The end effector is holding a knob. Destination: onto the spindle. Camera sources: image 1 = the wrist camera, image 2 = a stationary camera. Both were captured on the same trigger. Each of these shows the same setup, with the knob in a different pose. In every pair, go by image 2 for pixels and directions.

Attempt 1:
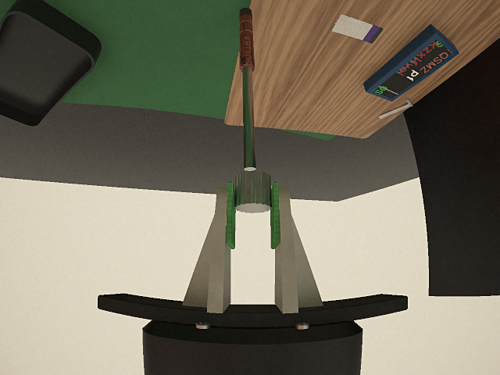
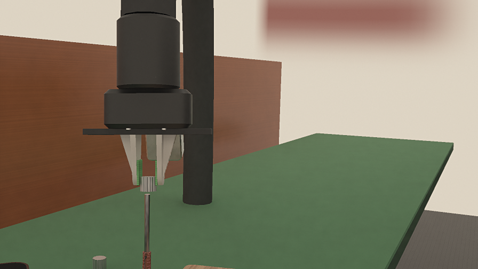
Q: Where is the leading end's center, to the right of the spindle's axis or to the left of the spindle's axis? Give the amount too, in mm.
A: right, 1.0 mm
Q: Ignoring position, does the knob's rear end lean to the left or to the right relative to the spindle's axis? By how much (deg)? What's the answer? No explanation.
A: left, 1°
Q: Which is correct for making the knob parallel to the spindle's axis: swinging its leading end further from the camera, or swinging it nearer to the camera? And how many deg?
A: further, 7°
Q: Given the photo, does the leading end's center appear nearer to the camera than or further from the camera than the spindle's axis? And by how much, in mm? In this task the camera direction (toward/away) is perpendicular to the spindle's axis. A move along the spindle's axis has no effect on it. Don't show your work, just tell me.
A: nearer, 1.6 mm
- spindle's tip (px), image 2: [147, 194]

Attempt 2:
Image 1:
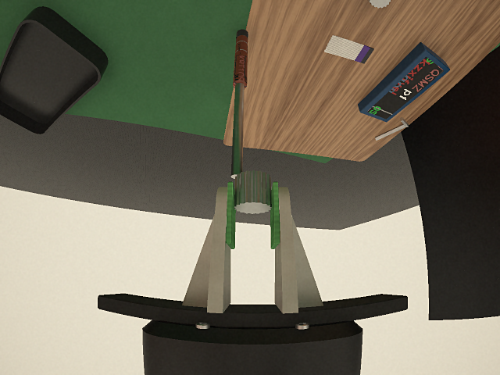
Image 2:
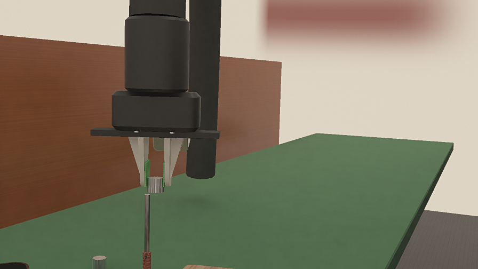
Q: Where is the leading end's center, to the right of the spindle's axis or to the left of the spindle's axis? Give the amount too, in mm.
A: right, 7.9 mm
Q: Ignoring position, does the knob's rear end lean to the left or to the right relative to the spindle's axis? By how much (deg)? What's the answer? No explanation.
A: 0°
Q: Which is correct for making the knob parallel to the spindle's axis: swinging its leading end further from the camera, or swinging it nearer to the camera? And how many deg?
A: further, 3°
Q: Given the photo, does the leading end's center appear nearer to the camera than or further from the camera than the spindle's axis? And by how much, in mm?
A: further, 2.0 mm
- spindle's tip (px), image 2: [147, 194]

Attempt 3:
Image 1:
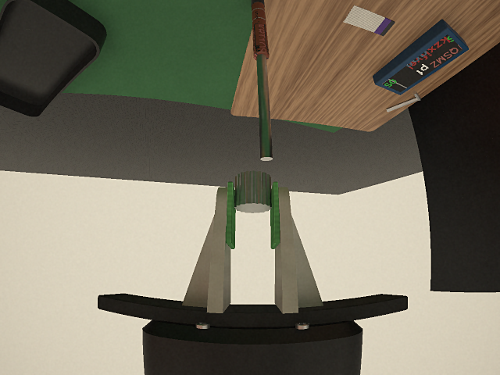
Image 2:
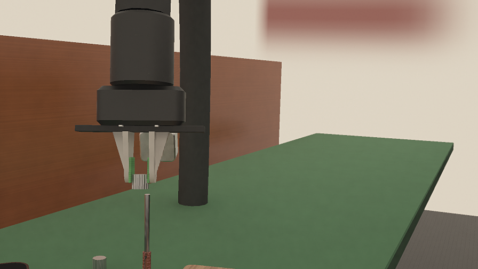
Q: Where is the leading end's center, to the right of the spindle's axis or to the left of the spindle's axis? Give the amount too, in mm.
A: left, 6.8 mm
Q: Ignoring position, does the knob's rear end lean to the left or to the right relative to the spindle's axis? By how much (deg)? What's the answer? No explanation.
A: 0°
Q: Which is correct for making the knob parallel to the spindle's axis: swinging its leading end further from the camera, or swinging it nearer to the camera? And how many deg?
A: further, 9°
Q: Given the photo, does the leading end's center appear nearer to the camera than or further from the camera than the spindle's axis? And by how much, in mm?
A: nearer, 4.9 mm
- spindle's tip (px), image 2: [147, 194]

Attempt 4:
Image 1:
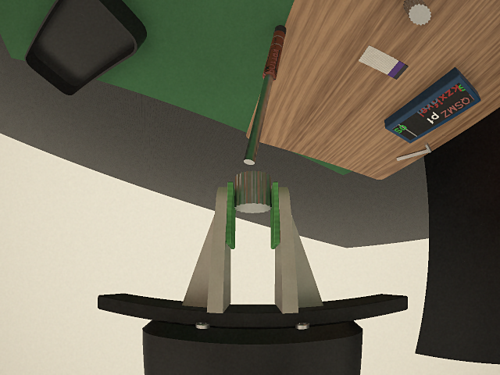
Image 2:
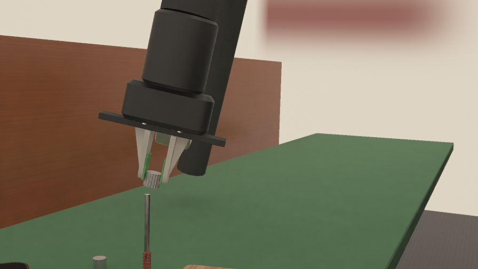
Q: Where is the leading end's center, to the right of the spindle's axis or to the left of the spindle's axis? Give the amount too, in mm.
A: right, 3.6 mm
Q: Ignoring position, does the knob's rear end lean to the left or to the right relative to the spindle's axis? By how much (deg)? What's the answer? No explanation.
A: right, 11°
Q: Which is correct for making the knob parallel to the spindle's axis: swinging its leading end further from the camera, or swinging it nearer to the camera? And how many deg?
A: nearer, 2°
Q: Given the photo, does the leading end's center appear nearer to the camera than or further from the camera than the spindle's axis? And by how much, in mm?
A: further, 0.7 mm
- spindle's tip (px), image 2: [147, 194]

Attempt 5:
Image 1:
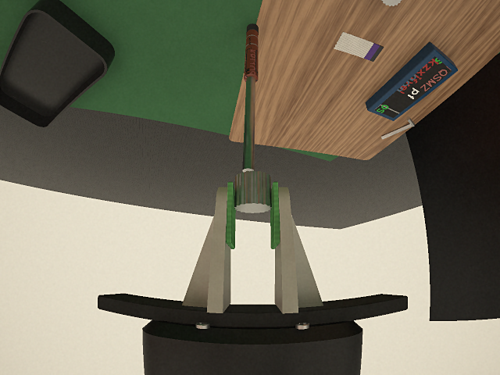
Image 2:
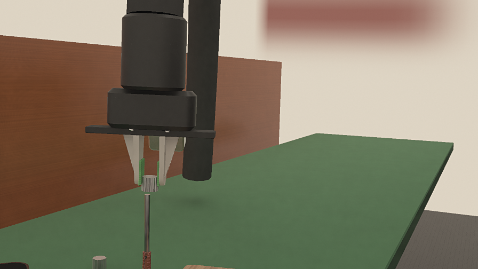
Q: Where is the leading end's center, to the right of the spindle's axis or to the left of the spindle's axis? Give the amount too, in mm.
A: right, 2.3 mm
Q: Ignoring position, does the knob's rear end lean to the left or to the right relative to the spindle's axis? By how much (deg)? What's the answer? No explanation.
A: right, 1°
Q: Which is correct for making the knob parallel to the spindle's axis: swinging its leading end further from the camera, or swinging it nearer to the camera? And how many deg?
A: 0°
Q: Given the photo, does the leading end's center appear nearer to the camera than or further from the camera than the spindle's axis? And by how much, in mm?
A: further, 0.3 mm
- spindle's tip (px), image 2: [147, 194]

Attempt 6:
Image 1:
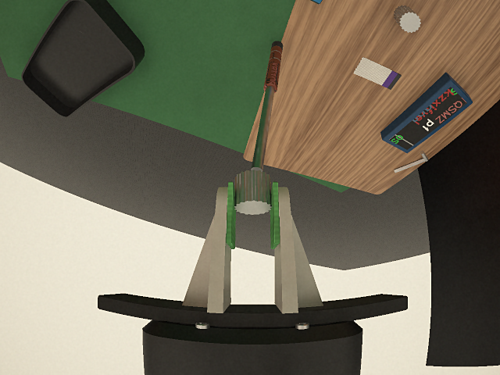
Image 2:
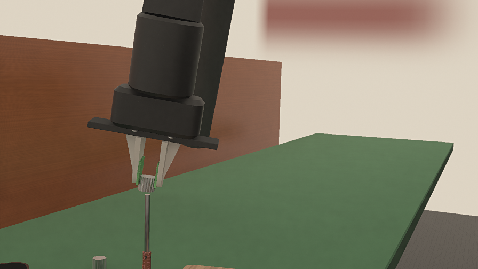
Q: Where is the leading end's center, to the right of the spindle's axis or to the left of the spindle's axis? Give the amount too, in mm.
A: left, 1.3 mm
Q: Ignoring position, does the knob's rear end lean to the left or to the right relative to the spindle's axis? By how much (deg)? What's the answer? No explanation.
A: right, 9°
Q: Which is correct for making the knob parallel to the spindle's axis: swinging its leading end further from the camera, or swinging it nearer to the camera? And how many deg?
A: nearer, 2°
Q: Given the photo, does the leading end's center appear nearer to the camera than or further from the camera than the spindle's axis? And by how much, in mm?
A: nearer, 0.6 mm
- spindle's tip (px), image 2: [147, 194]
